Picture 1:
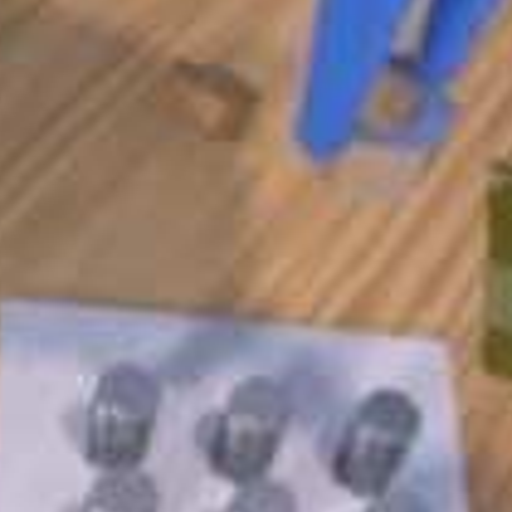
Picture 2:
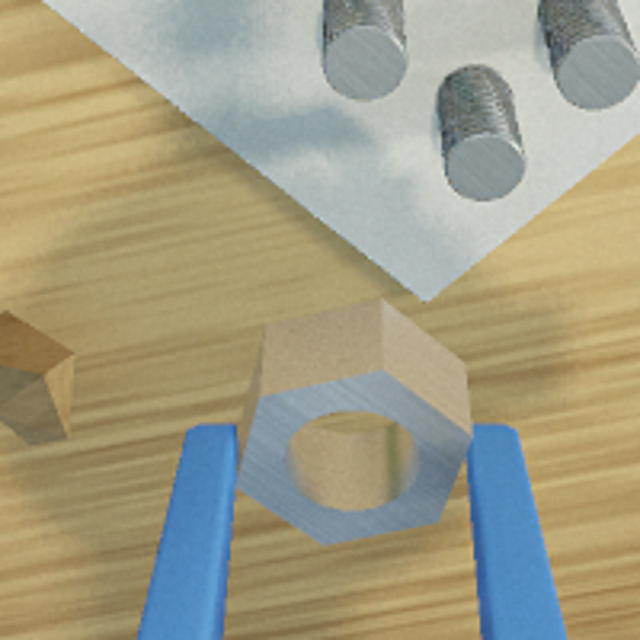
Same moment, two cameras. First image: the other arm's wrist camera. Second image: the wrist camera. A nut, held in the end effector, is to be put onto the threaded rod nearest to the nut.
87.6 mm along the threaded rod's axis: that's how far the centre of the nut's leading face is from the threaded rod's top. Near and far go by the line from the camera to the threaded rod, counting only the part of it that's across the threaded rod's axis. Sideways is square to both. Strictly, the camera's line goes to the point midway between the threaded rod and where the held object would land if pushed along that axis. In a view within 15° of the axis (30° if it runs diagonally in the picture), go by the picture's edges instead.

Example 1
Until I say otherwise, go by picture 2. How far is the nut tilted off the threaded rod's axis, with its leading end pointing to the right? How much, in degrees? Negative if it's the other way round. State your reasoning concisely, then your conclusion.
Leading end at (352, 386)
10 mm back along its center line: (352, 440)
If it were straight, that would be at (352, 440)
The difference has a component of 0.0 px to the right
At about 8.22 px/mm, that's 0.0 / 8.22 = 0.0 mm
Its back end leans asin(0.0 / 10) = 0° that way
Final answer: 0
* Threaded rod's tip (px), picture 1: (263, 401)
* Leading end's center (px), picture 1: (364, 146)
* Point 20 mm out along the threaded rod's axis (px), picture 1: (281, 354)
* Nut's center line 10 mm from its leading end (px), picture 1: (377, 110)
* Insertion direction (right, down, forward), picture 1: [-0.10, 0.51, 0.86]
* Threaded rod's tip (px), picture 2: (364, 65)
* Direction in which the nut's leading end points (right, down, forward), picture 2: [0.00, -0.55, 0.84]
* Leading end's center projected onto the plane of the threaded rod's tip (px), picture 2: (352, 65)
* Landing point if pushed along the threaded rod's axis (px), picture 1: (269, 396)
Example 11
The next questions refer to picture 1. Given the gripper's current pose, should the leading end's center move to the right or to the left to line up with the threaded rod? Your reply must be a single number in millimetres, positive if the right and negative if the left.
-0.9
